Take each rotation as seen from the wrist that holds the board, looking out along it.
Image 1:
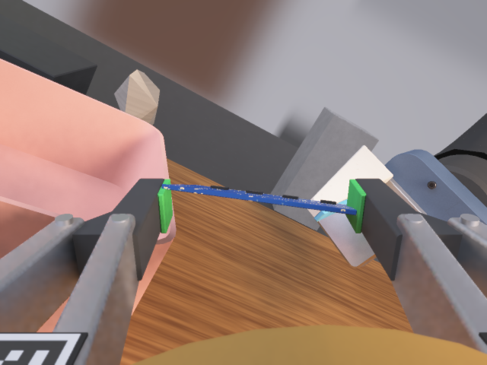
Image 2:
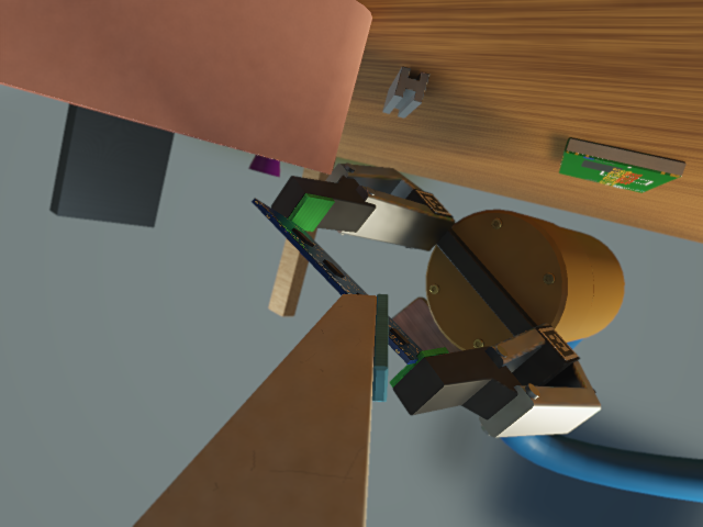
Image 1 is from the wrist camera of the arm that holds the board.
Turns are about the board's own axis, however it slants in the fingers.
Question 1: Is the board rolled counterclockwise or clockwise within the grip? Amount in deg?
clockwise, 7 deg
